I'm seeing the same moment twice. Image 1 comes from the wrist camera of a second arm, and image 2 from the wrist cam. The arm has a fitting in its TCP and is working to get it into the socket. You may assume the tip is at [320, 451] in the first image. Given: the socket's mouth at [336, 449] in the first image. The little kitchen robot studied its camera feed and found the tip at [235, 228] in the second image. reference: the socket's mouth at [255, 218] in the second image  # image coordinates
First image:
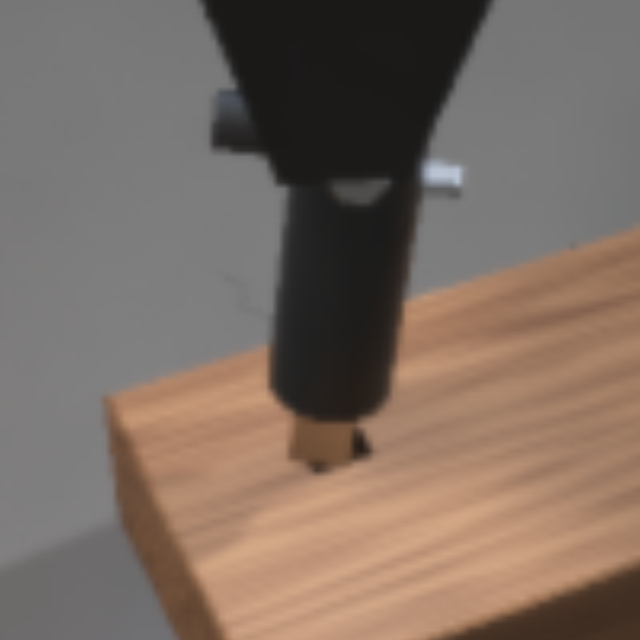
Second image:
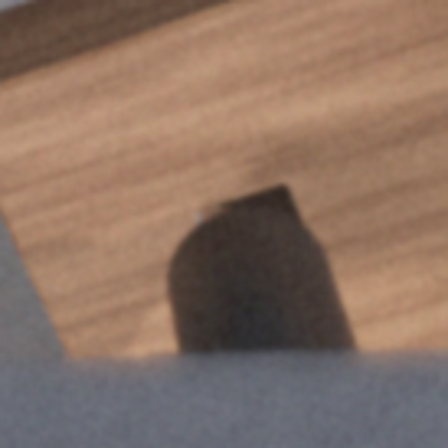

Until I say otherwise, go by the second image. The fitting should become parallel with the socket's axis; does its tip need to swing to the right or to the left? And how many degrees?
Right, 6.7 degrees
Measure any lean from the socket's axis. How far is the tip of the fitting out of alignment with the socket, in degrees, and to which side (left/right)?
6.7 degrees, left
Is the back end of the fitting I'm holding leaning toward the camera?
Yes.
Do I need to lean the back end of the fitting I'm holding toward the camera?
No.
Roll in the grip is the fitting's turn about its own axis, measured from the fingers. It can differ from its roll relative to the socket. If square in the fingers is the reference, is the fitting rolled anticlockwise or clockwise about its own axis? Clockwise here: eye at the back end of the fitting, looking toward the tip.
Clockwise
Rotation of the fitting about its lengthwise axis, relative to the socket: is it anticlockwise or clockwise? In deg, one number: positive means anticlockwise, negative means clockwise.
-26.6
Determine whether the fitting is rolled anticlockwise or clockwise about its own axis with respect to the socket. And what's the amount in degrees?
Clockwise, 26.6 degrees
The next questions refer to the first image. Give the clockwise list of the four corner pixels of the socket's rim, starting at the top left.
[296, 445], [358, 425], [375, 454], [313, 475]
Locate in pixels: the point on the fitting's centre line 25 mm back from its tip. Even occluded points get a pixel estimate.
[351, 214]
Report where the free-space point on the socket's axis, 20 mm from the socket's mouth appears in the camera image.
[330, 271]
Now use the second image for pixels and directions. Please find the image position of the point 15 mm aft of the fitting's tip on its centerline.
[262, 332]
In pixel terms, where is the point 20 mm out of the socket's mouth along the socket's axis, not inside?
[252, 372]
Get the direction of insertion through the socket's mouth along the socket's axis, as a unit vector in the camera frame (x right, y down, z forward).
[-0.02, -0.51, 0.86]
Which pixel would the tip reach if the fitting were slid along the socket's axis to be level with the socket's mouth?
[235, 225]
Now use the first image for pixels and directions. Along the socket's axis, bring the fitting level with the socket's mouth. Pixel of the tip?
[320, 455]
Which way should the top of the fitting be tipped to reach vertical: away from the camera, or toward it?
toward
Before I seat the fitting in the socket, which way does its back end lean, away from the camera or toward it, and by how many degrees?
Away from the camera, by 2.2 degrees.
